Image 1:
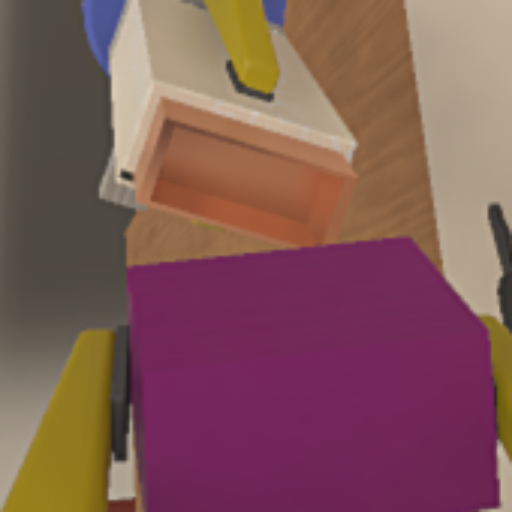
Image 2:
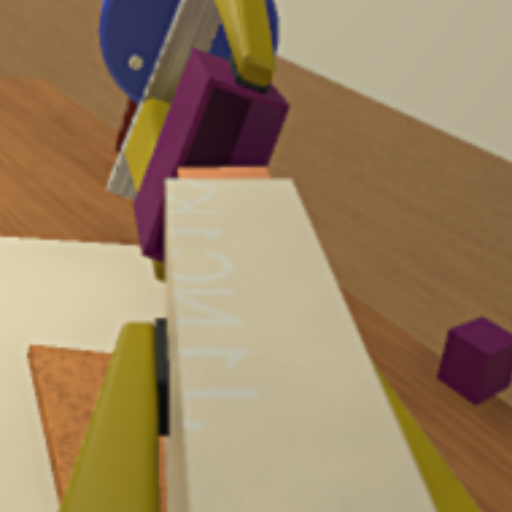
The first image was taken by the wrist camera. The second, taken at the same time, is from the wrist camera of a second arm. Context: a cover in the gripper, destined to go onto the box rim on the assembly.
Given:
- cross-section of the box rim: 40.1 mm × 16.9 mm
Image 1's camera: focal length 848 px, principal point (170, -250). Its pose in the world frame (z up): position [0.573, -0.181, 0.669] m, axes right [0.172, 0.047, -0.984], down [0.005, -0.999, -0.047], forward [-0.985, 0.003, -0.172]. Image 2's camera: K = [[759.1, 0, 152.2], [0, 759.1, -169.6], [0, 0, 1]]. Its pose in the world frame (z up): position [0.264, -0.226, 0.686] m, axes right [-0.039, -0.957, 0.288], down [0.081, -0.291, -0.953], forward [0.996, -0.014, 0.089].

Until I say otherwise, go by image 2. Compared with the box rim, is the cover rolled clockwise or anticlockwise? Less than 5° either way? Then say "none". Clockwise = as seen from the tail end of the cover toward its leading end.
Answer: Anticlockwise
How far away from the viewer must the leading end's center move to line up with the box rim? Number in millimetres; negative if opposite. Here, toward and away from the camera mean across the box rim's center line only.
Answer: 1
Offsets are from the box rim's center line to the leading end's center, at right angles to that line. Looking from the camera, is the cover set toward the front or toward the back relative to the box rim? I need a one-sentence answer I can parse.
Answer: It is set toward the front.
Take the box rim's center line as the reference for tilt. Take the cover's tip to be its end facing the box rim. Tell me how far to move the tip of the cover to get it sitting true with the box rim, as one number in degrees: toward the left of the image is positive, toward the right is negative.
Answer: 5°
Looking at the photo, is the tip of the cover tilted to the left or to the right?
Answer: To the right.
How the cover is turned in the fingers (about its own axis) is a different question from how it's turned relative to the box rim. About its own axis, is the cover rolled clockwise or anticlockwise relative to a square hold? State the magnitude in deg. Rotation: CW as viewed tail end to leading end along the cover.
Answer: 0°
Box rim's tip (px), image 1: (248, 189)
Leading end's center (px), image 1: (273, 322)
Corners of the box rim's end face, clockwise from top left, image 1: (165, 117), (357, 177), (329, 260), (135, 202)
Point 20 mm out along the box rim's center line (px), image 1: (269, 250)
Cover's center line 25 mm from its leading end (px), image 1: (324, 440)
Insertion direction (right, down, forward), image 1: [-0.09, 0.00, 1.00]
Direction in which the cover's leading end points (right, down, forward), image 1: [-0.13, 0.08, 0.99]
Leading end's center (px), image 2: (217, 180)
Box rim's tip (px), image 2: (221, 273)
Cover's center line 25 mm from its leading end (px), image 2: (199, 138)
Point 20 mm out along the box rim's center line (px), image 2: (211, 219)
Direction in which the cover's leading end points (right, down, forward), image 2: [0.11, -0.01, -0.99]
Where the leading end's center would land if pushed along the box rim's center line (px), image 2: (235, 264)
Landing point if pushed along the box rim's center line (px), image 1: (235, 200)
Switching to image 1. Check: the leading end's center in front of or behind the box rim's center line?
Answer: Behind
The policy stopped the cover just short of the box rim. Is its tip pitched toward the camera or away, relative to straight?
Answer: Its tip is pitched away from the camera.
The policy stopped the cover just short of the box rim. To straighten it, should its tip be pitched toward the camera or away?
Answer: Its tip should be pitched toward the camera.
